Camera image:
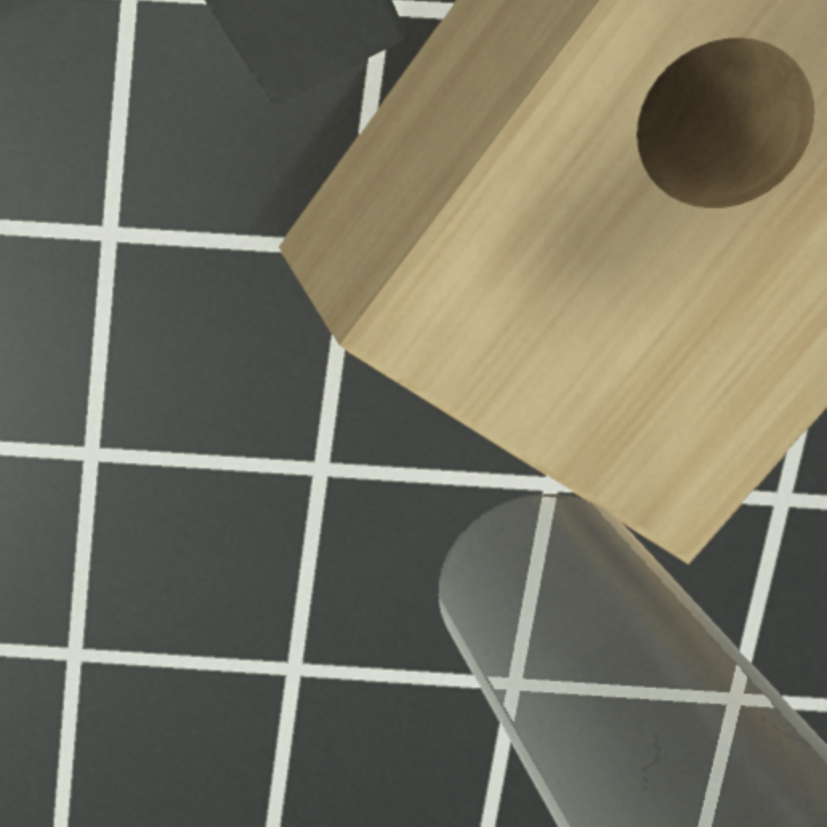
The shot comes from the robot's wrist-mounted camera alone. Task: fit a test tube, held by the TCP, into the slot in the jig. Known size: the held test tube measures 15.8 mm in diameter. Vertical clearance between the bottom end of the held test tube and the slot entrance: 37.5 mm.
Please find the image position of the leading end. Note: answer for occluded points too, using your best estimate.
[535, 579]
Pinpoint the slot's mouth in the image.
[725, 124]
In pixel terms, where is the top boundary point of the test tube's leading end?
[544, 497]
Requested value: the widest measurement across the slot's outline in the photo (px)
186 px
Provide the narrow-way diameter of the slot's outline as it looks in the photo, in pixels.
160 px
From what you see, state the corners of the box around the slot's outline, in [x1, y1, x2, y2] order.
[636, 37, 814, 208]
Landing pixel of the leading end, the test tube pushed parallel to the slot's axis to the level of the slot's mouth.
[406, 391]
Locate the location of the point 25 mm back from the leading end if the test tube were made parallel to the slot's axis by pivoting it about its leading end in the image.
[688, 801]
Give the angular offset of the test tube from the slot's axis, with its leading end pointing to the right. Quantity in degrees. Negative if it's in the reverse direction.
-0.5
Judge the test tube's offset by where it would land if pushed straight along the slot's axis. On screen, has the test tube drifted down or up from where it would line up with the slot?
Down
